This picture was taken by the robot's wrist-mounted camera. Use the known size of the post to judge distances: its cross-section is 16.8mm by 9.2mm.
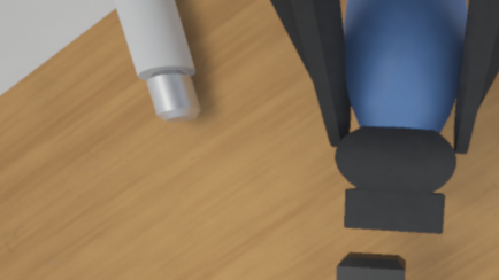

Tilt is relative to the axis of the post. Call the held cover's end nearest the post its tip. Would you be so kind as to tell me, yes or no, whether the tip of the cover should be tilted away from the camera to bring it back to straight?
Yes

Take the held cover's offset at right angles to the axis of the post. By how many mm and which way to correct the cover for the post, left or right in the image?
5.1 mm left

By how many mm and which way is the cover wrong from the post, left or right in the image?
5.1 mm right

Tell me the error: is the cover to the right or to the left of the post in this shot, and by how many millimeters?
To the right, 5.1 millimeters

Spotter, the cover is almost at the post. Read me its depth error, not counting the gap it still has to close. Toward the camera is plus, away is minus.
+1.8 mm

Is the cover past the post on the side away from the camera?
No
